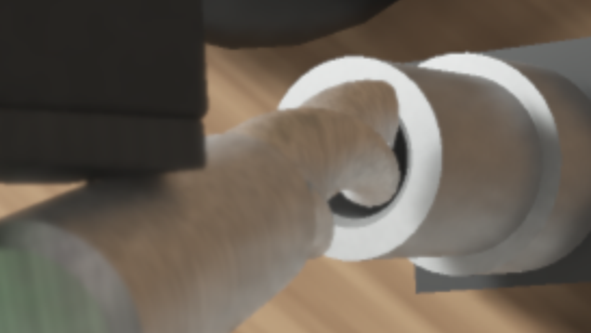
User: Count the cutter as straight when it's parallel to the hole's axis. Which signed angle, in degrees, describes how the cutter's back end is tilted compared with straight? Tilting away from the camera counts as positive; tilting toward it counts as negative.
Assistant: -19°
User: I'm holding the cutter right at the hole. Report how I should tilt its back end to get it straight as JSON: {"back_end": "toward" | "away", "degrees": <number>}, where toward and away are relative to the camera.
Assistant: {"back_end": "away", "degrees": 19}
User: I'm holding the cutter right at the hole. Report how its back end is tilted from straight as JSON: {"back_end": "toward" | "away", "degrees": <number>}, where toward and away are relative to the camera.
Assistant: {"back_end": "toward", "degrees": 19}
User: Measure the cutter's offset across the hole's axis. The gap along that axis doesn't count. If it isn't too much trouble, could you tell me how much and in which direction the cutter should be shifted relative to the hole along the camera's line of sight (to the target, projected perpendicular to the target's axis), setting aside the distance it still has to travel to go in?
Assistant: 4.6 mm away from the camera
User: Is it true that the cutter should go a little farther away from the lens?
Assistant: Yes
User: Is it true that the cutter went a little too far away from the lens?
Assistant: No
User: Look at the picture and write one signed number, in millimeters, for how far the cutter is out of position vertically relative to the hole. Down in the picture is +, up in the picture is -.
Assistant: -1.9 mm
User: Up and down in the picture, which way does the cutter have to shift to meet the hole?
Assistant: Down
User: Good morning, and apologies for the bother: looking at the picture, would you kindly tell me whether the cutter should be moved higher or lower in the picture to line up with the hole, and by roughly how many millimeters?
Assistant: Lower, by 1.9 mm
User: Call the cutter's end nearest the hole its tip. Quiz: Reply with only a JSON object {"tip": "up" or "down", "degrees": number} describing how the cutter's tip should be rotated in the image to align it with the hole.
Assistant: {"tip": "down", "degrees": 7}
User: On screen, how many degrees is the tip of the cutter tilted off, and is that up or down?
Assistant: 7°, up
